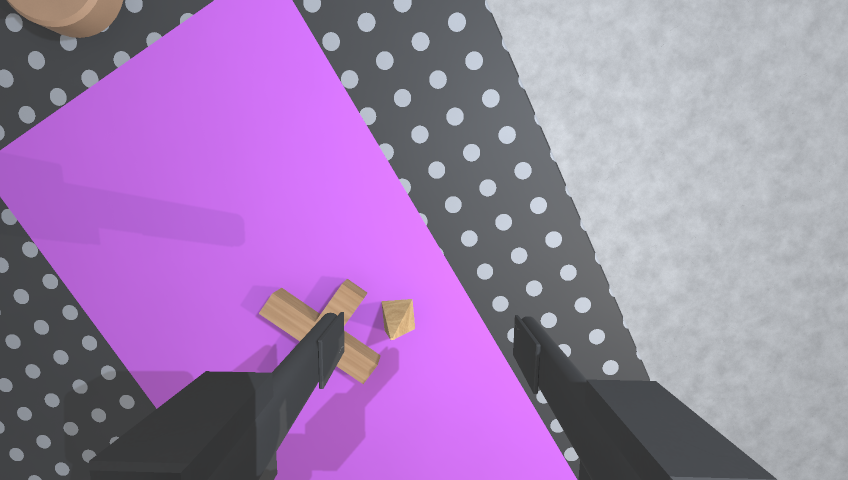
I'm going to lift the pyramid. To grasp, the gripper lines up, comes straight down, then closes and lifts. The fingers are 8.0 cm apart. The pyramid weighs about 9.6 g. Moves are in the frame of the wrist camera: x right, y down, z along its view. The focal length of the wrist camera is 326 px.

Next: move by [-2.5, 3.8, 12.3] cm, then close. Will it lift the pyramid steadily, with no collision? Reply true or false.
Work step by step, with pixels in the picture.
Open fingertips: [350, 335] and [444, 337]
Their height above the table: 3.0 cm
Way in: clear.
The fingers overlap it by 2.2 cm from their tips.
Width at the pads: 1.3 cm
Once gripped, the pads press on it about 15° from head-on.
Weight: about 9.6 g
Center of mass: [396, 320], 0.2 cm horizontally from the middle of where it's gripped
The pads can hold that.
Answer: true

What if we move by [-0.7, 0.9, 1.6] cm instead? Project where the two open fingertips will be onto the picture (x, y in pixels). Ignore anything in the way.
[338, 341] and [491, 344]

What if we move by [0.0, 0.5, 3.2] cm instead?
[357, 324] and [498, 326]

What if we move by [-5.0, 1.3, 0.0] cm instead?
[238, 359] and [406, 363]

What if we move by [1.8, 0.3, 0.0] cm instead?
[382, 337] and [551, 340]

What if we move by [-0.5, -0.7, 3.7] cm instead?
[351, 302] and [488, 305]

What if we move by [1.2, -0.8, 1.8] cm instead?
[375, 306] and [526, 309]

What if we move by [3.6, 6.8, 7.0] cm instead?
[421, 400] and [538, 403]
